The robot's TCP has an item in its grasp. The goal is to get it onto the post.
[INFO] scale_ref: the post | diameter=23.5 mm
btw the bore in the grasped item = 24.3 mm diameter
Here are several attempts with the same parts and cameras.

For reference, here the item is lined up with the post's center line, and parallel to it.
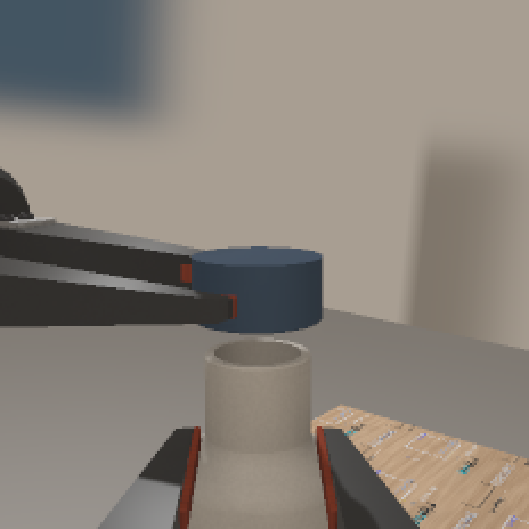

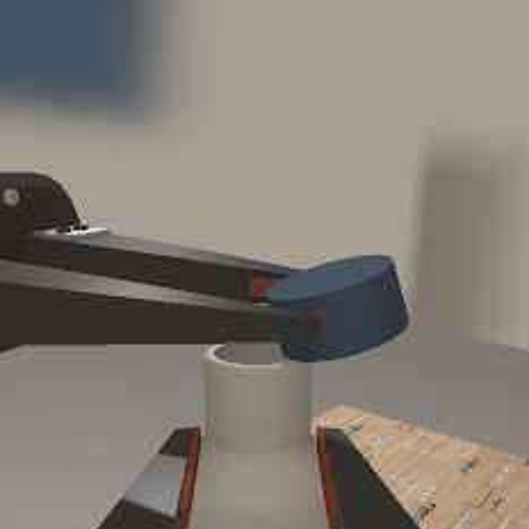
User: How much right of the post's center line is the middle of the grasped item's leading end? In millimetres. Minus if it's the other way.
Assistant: 19.1

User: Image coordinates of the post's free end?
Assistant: (257, 352)

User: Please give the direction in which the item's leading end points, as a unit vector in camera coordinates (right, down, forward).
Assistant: [0.28, 0.95, 0.14]

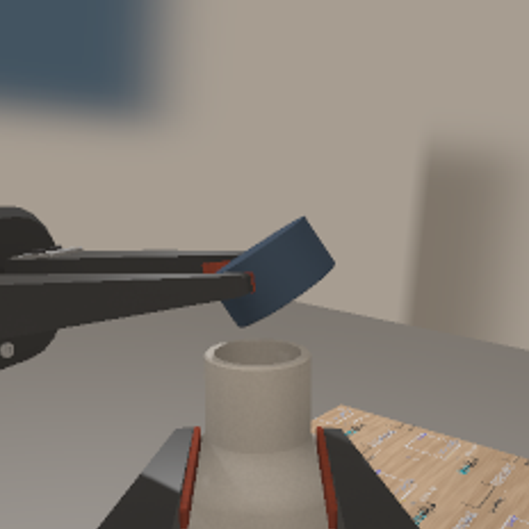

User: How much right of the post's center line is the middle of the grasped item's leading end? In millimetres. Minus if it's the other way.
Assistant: 6.8

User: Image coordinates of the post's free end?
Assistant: (257, 352)

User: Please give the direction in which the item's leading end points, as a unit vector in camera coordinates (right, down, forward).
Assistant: [0.55, 0.83, 0.04]
